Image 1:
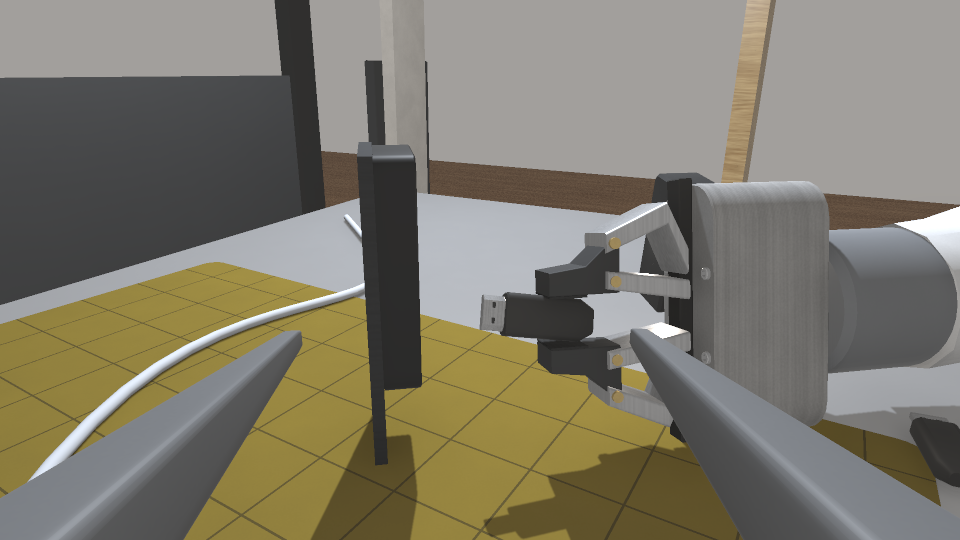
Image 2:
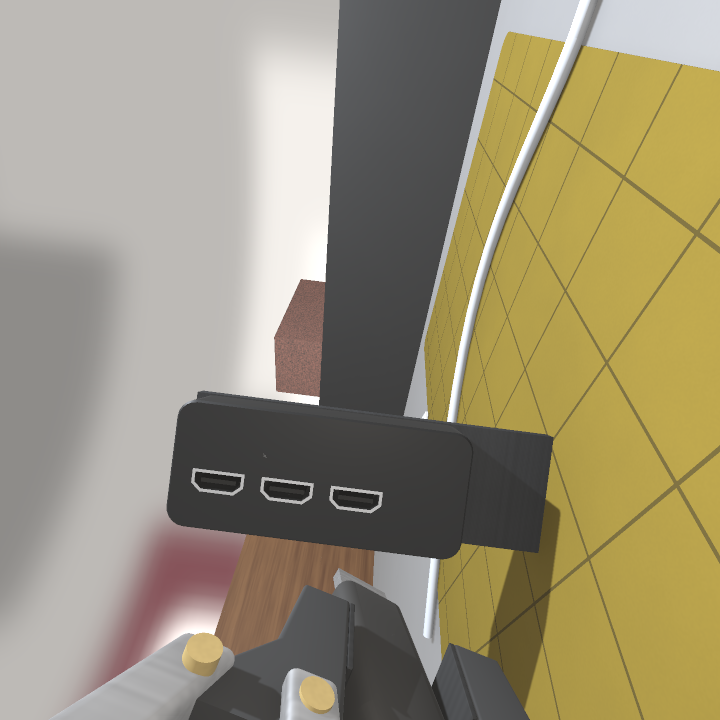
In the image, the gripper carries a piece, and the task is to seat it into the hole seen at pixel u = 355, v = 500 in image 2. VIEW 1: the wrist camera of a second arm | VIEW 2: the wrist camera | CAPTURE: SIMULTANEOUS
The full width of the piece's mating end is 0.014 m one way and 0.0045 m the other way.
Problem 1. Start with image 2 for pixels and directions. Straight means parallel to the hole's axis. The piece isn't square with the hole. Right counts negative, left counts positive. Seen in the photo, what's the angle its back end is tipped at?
-9°
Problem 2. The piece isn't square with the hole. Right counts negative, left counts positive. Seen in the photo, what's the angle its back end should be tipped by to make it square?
9°
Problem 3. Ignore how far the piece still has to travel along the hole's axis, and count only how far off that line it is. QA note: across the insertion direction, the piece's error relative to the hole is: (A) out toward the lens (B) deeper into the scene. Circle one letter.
B
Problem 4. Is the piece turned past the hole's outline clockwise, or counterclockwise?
clockwise
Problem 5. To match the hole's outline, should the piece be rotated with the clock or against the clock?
against
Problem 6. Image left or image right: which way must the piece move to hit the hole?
Image left
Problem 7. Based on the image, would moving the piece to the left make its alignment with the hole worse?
No
